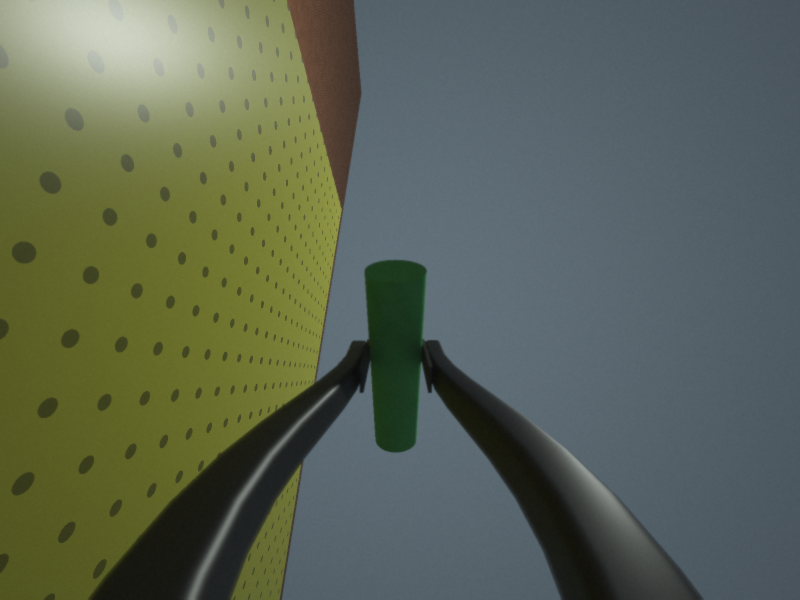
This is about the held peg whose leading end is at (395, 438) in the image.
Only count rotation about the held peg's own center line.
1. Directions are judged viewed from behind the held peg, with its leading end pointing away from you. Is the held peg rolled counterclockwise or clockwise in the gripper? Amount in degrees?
0°
